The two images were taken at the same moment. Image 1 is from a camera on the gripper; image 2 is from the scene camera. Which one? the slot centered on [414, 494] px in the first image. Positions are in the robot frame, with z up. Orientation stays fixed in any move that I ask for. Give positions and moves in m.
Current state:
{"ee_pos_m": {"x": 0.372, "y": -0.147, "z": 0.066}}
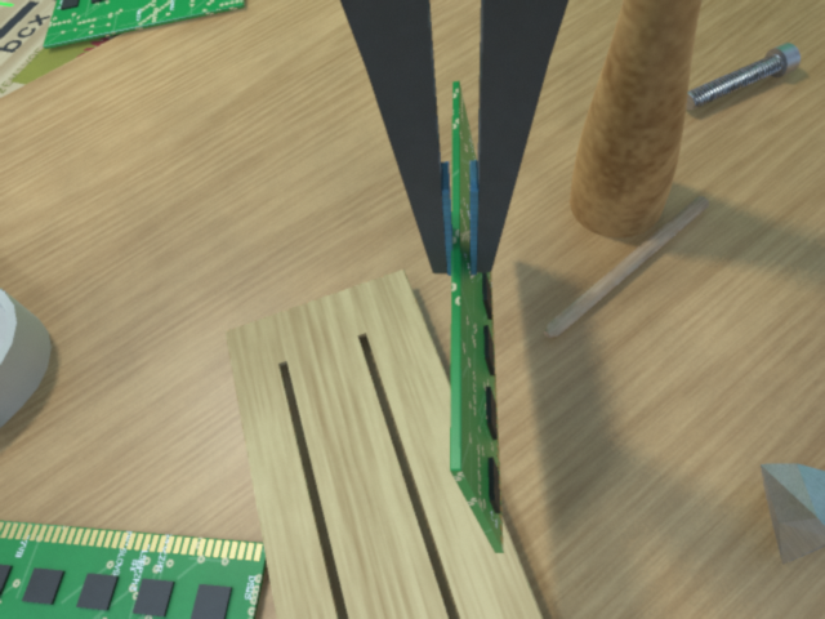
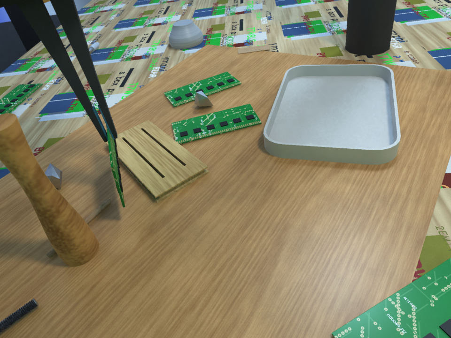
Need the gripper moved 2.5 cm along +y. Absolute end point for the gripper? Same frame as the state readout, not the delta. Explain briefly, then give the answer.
Now at {"x": 0.372, "y": -0.147, "z": 0.066}
Move by {"x": 0.000, "y": 0.025, "z": 0.000}
x: 0.372 + 0.000 = 0.372
y: -0.147 + 0.025 = -0.122
z: 0.066 + 0.000 = 0.066
Final answer: {"x": 0.372, "y": -0.122, "z": 0.066}
